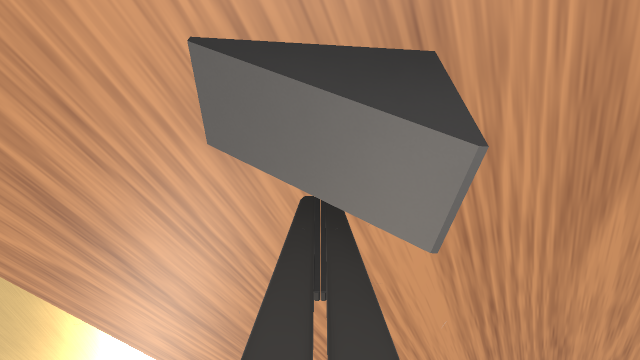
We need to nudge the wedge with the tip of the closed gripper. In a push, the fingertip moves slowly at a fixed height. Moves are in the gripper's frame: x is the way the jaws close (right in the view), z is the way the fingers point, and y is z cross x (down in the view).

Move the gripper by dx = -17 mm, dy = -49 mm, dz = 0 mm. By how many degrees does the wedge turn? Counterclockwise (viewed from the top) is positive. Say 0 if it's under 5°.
-43
